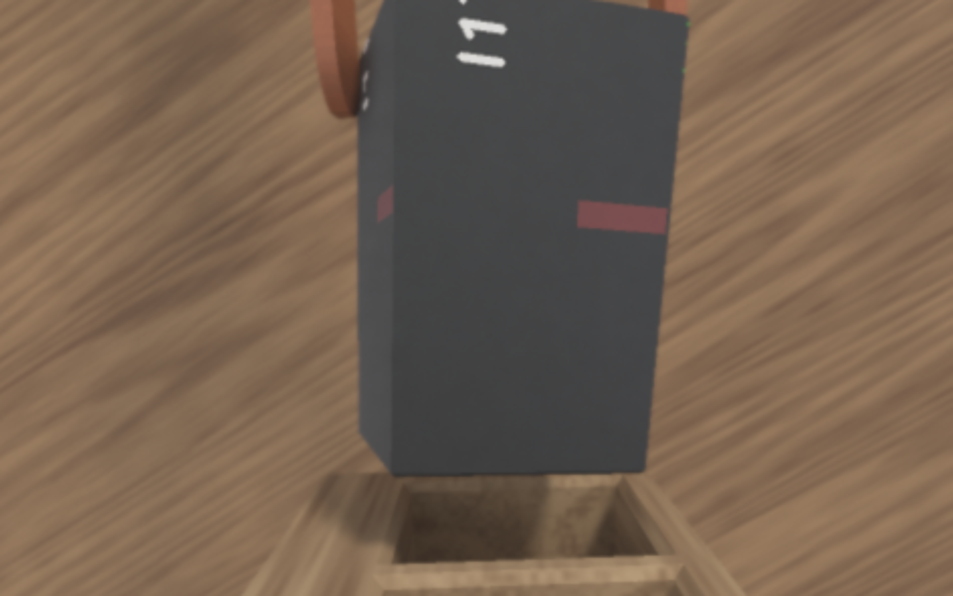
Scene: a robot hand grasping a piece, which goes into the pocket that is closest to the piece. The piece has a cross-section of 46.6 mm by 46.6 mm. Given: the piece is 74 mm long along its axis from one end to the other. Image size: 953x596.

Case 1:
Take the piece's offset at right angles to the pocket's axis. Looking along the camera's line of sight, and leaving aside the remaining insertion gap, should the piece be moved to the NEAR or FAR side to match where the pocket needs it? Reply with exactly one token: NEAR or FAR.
NEAR
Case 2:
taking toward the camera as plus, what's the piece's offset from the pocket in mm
-2.3 mm
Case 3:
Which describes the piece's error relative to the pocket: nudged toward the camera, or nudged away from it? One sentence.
It's nudged away from the camera.
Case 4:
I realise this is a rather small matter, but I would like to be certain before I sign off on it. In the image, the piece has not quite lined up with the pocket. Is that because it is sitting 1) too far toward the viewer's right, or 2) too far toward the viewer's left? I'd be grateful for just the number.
2
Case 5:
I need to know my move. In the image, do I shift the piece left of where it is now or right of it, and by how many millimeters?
Right of it, 6.0 mm
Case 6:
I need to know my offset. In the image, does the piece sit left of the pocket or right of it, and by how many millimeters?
Left of it, 6.0 mm
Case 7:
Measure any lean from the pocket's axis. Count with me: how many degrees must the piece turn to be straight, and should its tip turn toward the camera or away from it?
4 degrees, away from the camera.
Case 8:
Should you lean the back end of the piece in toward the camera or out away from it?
toward
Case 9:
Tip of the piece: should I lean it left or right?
Right.
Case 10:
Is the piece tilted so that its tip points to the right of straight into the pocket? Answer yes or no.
no
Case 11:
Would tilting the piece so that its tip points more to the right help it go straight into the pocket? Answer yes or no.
yes
